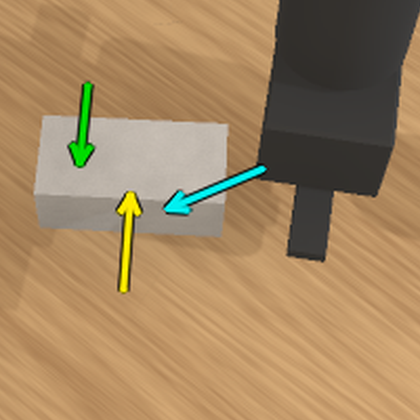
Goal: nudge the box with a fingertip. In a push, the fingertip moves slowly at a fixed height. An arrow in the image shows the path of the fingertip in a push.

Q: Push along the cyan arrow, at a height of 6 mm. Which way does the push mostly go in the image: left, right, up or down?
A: left

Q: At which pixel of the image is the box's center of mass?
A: (132, 176)

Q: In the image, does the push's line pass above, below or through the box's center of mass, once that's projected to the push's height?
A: Below it

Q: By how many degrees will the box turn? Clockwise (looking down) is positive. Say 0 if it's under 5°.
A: 14
